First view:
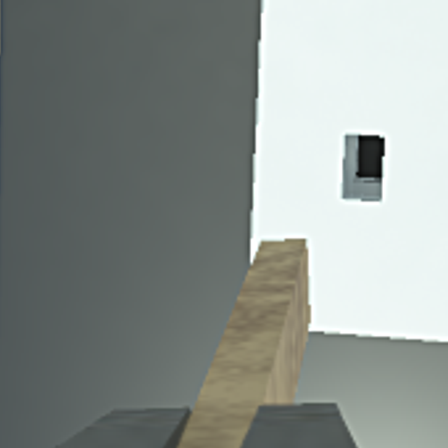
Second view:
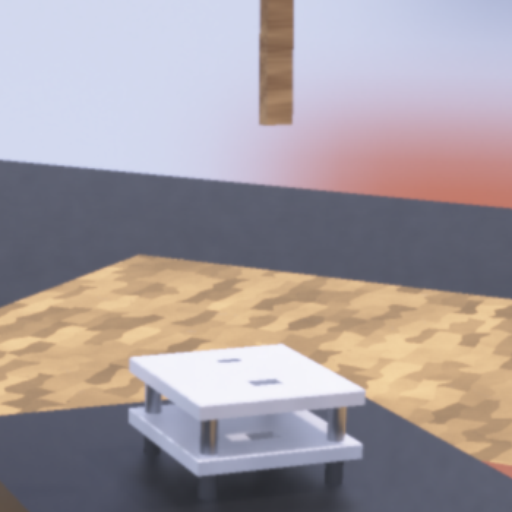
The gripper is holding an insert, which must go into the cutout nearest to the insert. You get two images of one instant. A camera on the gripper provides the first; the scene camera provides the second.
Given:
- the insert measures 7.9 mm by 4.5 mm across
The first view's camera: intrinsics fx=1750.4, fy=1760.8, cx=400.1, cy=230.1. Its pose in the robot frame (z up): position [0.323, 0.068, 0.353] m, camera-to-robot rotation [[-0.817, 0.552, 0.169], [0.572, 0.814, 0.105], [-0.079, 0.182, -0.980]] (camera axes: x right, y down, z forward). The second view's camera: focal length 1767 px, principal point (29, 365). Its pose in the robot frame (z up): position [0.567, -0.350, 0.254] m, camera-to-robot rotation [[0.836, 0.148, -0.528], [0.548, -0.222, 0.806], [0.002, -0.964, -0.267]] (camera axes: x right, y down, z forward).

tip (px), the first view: (285, 280)
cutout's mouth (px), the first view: (363, 167)
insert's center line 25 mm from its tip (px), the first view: (266, 347)
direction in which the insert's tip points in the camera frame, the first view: [0.00, -0.19, 0.98]
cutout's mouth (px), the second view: (264, 382)
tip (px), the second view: (275, 124)
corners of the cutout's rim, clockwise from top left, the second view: (245, 381), (275, 378), (284, 383), (254, 386)
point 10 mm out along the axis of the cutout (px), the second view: (266, 347)
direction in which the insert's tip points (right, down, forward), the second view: [0.02, 0.98, 0.19]
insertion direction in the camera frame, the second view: [0.00, 0.96, 0.27]
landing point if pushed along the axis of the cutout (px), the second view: (265, 382)
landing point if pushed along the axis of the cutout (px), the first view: (361, 168)
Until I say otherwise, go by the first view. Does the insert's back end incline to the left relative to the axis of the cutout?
no
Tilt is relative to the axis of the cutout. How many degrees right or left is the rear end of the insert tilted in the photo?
4.5° right.
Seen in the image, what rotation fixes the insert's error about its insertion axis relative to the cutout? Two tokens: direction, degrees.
clockwise 5.6
